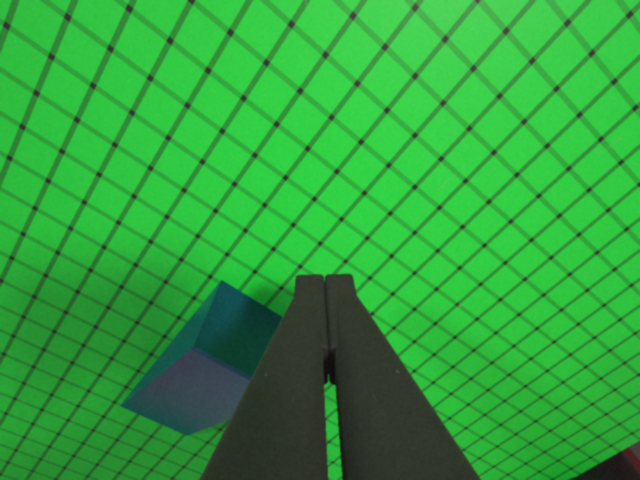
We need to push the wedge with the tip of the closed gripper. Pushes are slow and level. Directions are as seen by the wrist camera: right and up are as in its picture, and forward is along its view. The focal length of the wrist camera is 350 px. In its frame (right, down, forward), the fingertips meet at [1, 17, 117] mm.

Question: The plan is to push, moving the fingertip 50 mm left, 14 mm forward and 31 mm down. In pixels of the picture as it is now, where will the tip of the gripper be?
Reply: [190, 367]

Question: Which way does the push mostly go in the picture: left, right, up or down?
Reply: left

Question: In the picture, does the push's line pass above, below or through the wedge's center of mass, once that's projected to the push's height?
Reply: Above it

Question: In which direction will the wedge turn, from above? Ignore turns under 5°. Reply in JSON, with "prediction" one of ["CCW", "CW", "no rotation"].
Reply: {"prediction": "CCW"}
